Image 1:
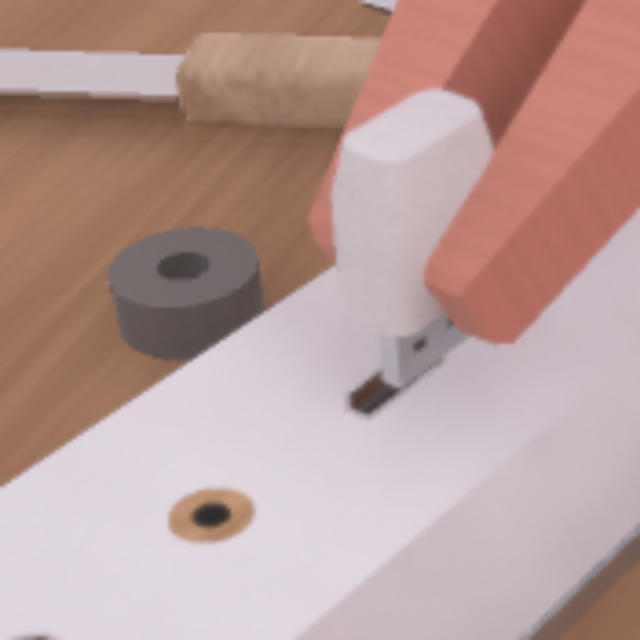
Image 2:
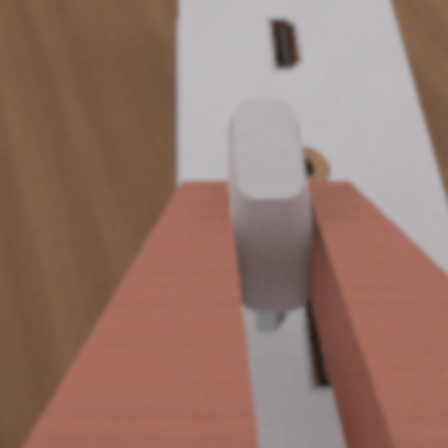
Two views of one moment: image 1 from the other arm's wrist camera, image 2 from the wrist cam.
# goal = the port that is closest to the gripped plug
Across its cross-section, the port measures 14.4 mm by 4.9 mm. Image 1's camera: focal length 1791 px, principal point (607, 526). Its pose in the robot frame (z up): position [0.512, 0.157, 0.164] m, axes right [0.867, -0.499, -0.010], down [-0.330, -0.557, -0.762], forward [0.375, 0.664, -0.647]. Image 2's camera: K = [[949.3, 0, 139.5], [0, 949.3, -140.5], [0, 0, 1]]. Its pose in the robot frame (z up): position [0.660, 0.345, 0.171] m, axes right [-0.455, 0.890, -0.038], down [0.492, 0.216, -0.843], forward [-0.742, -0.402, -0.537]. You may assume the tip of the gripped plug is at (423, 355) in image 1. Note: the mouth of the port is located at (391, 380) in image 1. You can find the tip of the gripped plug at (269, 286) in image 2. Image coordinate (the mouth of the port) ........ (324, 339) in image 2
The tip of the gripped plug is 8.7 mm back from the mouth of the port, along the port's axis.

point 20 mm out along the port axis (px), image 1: (376, 241)
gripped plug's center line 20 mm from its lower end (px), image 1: (416, 208)
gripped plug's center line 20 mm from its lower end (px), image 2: (267, 198)
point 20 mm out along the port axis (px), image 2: (334, 256)
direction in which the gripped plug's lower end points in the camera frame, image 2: [0.08, 0.84, 0.54]
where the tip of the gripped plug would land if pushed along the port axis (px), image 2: (266, 321)
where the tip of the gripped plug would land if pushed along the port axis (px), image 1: (429, 414)
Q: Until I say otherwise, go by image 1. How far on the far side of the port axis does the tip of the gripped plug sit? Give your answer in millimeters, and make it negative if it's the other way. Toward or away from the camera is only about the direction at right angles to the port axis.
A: -7.7
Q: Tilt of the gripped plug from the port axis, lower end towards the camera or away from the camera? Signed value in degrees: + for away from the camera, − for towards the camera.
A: 2
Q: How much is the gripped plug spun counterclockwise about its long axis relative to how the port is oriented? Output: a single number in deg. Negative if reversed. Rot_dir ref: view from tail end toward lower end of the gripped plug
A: 0
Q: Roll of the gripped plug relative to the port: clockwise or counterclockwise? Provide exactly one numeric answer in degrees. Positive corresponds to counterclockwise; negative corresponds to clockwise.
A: 0
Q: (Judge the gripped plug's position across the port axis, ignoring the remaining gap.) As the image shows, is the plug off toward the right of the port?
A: Yes
